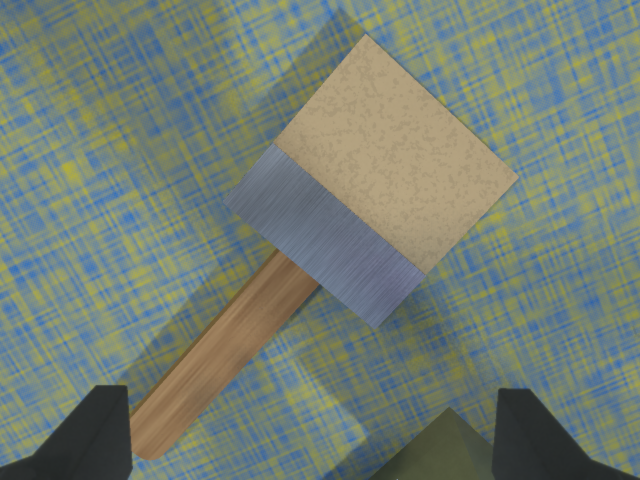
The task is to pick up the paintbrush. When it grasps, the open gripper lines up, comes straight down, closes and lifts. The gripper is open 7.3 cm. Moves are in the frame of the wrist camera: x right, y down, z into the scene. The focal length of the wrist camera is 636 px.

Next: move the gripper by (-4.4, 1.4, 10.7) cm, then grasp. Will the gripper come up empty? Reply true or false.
false

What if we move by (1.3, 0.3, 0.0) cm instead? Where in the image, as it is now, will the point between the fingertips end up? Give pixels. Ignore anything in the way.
(378, 445)
